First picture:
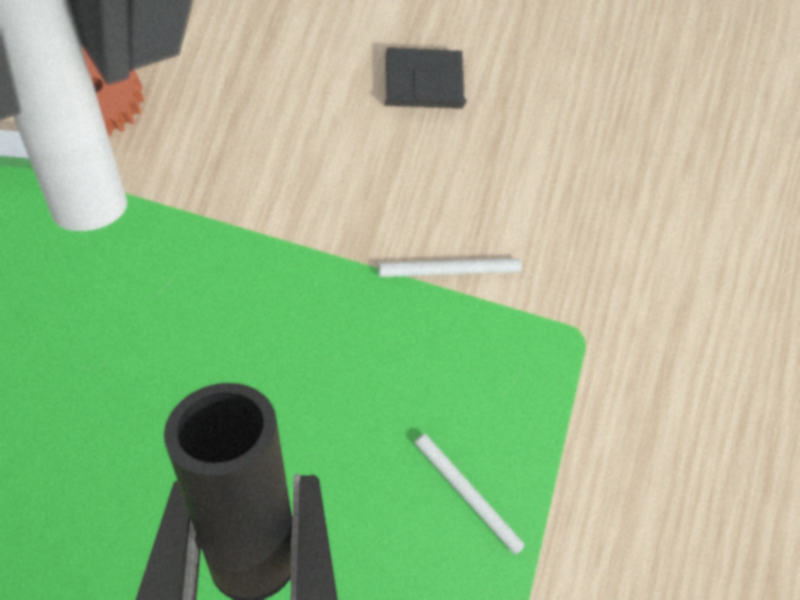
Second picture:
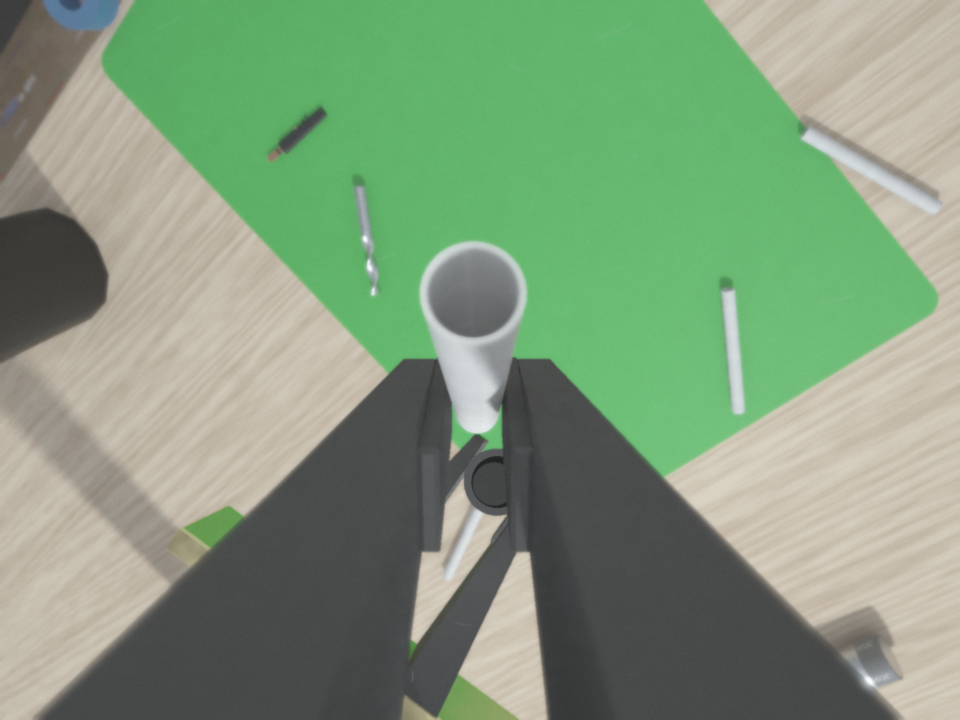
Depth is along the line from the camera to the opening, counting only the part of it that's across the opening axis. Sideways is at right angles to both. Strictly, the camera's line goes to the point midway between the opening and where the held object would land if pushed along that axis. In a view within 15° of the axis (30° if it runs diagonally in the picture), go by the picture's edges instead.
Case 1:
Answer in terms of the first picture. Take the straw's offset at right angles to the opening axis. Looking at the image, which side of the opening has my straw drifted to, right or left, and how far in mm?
Left, 6.1 mm

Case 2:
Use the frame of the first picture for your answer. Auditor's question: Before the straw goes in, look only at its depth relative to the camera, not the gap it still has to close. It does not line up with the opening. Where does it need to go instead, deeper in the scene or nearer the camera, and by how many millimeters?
Nearer the camera, 9.1 mm

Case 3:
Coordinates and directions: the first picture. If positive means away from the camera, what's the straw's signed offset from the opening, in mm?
+9.1 mm
